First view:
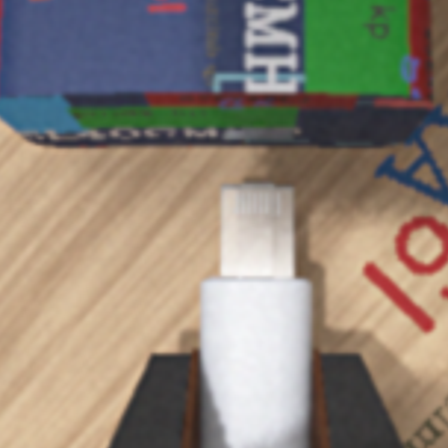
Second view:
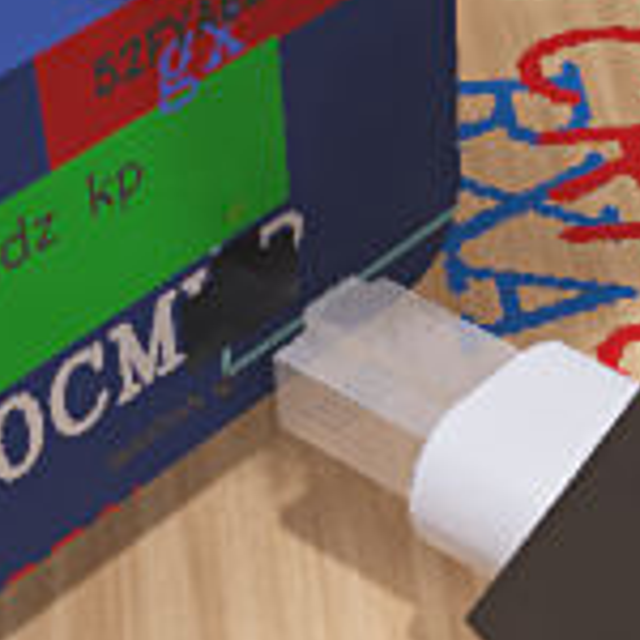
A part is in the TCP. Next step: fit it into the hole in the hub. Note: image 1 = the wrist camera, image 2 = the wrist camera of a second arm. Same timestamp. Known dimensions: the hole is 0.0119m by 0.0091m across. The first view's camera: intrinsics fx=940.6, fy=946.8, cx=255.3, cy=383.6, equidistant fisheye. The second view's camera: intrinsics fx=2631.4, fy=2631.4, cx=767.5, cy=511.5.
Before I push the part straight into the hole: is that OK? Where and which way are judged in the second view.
Yes. It's lined up and straight, so guide it straight in.
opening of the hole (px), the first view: x=258, y=134
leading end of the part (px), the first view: x=257, y=187
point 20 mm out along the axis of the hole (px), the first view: x=257, y=256
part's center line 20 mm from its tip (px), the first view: x=256, y=310
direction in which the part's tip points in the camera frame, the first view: [0.01, -1.00, -0.06]
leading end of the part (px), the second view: x=329, y=349
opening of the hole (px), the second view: x=240, y=300
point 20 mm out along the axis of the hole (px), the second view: x=448, y=415
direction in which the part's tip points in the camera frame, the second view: [-0.81, -0.44, 0.38]
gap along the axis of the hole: 9 mm
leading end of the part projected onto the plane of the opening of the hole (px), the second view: x=240, y=299
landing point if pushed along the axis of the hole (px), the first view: x=258, y=134
